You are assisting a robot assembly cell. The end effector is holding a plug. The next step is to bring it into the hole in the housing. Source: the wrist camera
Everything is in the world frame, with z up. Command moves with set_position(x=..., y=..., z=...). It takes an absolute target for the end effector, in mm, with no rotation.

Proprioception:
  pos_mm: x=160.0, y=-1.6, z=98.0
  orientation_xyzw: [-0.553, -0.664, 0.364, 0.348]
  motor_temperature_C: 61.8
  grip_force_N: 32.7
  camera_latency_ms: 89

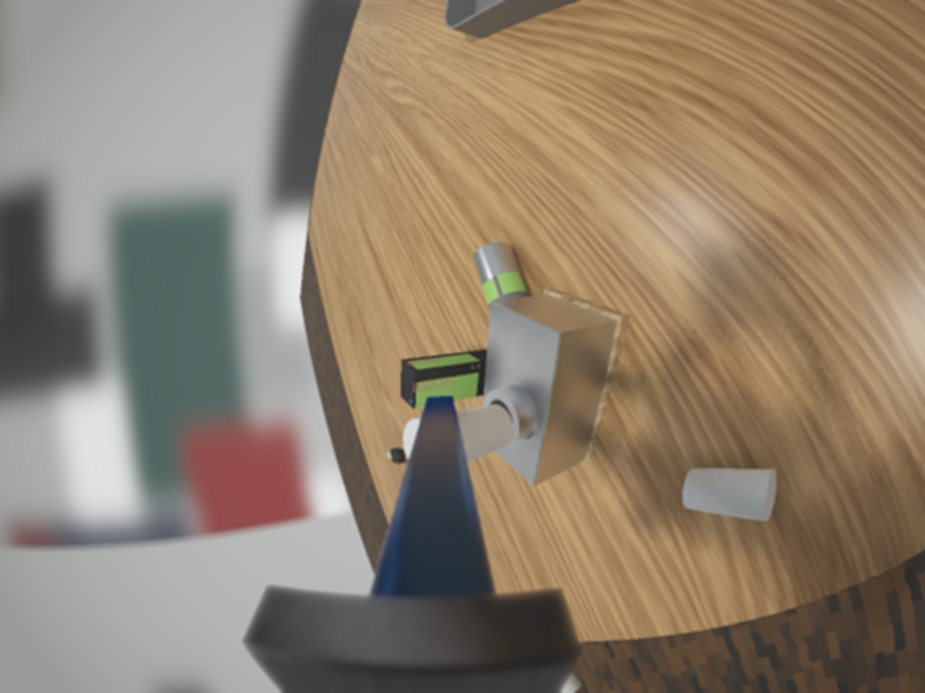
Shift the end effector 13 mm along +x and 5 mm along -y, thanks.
set_position(x=173.0, y=-6.6, z=98.0)
